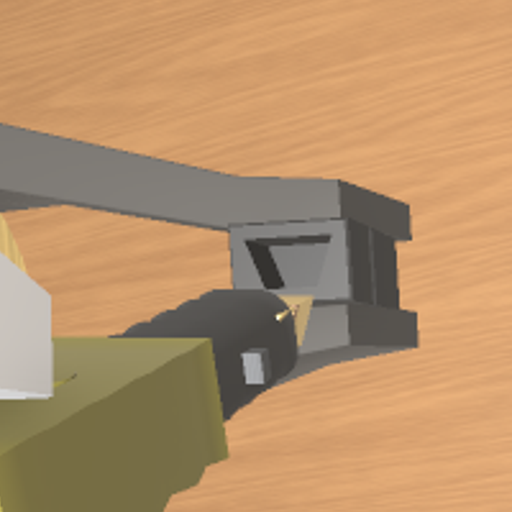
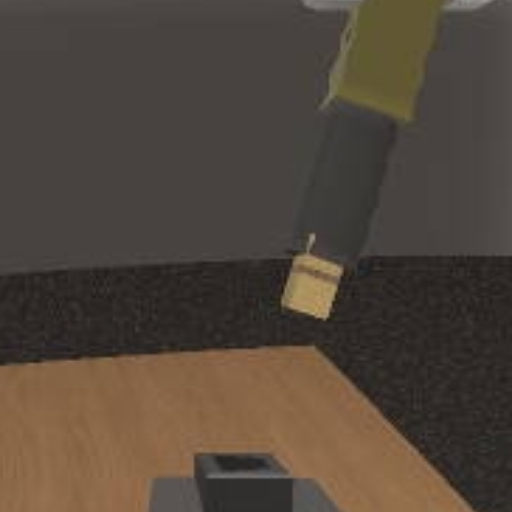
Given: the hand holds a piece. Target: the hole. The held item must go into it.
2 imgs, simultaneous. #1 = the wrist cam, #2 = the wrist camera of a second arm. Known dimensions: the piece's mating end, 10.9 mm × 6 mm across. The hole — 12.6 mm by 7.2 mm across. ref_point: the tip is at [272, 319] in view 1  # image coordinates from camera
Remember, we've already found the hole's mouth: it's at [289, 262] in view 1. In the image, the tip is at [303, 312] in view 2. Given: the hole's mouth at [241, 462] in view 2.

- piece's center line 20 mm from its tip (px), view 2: [343, 183]
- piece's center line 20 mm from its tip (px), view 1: [194, 365]
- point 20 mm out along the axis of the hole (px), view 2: [245, 321]
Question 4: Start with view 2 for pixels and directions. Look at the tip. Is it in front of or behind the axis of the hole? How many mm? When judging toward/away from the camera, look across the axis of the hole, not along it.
7.7 mm behind
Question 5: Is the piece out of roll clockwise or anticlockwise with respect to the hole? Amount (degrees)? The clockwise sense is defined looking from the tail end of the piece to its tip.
3.5° clockwise
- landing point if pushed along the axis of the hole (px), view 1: [337, 327]
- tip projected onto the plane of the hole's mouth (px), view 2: [299, 455]
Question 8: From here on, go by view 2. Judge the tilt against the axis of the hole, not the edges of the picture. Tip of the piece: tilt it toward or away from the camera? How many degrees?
Away, 3.3°
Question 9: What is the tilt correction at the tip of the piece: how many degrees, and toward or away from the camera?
3.3° away from the camera
